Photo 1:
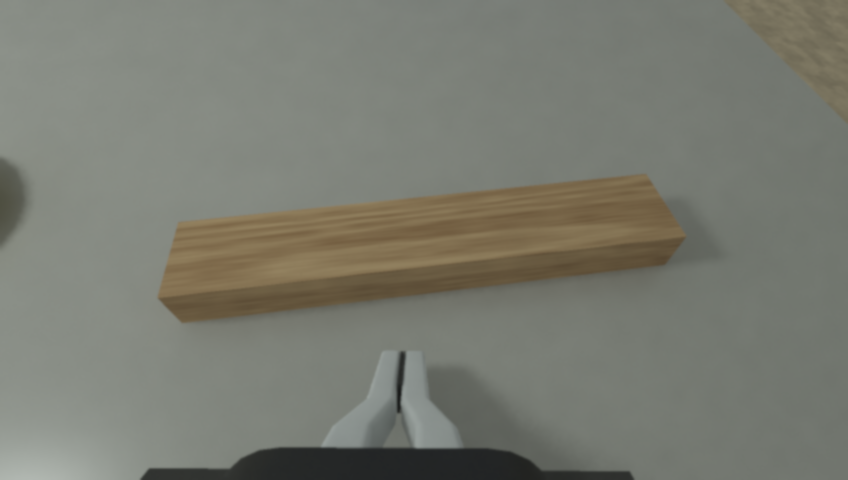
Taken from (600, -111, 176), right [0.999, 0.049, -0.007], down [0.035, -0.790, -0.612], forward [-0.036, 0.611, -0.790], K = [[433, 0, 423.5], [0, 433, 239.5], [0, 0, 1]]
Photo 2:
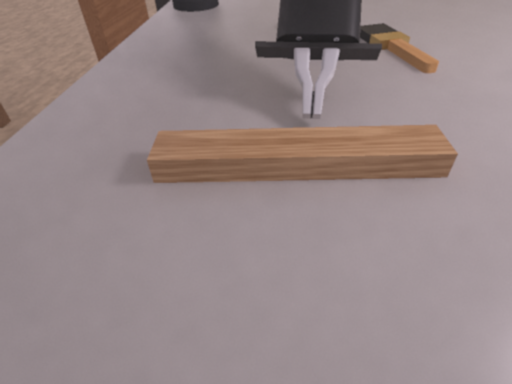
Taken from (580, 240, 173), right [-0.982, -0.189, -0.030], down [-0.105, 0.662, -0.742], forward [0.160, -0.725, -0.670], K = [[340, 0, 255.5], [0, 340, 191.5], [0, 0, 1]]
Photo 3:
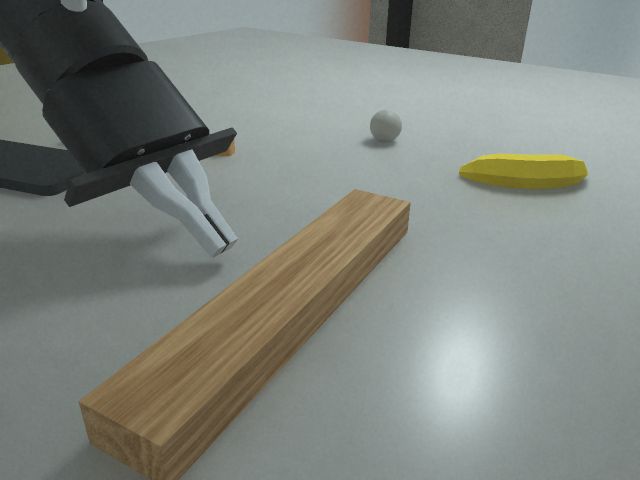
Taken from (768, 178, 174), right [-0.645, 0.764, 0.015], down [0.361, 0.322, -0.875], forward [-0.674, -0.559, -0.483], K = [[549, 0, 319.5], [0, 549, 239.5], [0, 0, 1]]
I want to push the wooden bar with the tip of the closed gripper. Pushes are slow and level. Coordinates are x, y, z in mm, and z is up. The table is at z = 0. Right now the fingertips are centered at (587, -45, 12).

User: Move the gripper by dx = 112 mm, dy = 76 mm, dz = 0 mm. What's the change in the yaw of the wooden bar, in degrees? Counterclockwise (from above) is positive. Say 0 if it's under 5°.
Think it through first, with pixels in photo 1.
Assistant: The push goes from (403, 364) to (642, 226).
In photo 1, it goes mostly right.
The center of mass is at (427, 244).
The push's line passes below the center of mass.
Pushing right, below the center of mass, turns it counterclockwise.
Answer: 8
